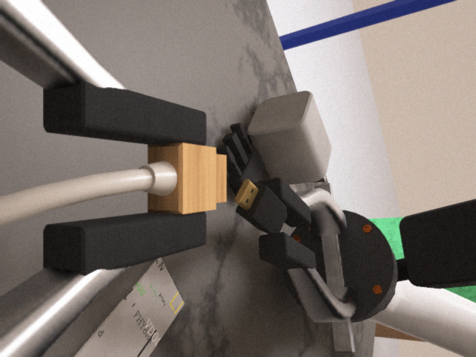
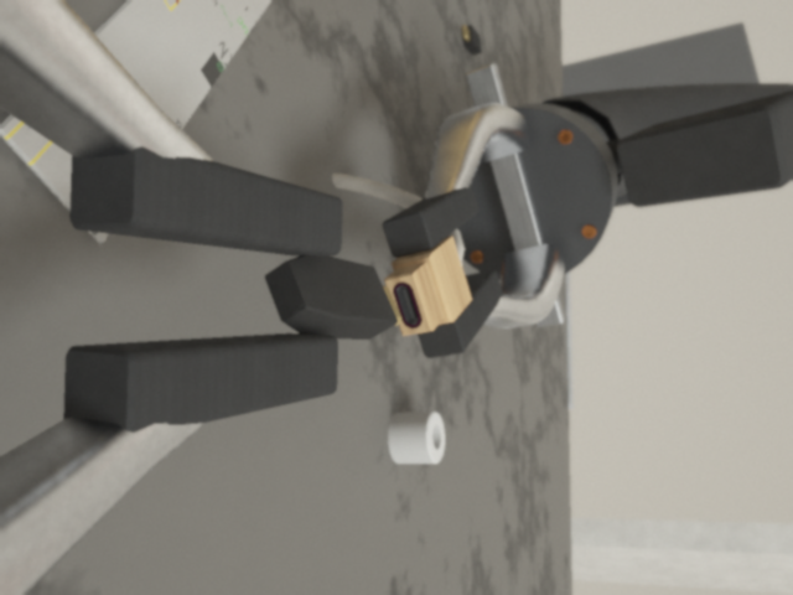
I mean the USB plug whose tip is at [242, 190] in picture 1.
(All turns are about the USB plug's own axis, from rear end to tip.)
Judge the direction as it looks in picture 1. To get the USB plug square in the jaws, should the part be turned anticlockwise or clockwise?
anticlockwise
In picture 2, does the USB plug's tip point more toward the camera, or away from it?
away
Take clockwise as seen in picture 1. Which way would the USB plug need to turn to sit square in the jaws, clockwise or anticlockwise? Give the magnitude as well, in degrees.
anticlockwise, 30.0 degrees
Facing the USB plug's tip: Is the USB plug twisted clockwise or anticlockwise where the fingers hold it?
clockwise
